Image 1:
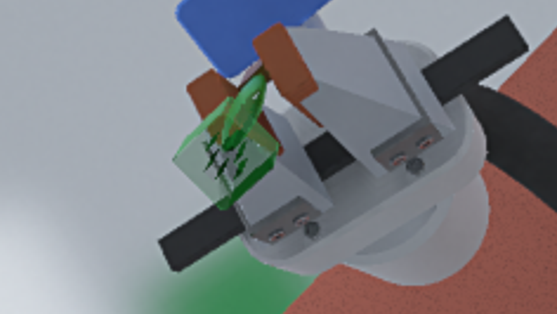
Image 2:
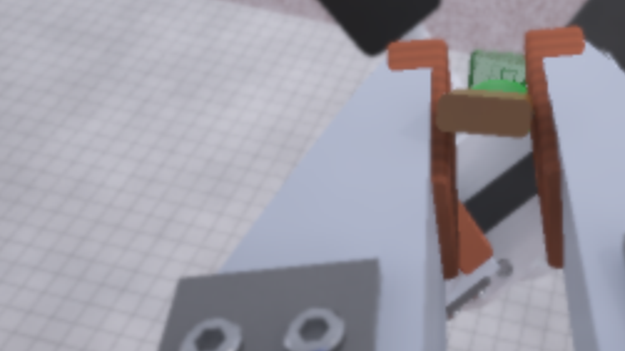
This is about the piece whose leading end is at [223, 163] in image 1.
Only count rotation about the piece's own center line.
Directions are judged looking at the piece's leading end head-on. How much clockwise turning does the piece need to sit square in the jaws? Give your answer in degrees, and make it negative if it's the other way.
10

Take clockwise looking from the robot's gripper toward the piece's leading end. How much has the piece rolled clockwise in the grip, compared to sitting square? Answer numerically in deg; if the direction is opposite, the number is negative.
10

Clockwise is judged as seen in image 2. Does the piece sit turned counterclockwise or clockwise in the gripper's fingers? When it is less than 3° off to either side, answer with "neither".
clockwise

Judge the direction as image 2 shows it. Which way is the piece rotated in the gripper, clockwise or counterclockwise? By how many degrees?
10° clockwise
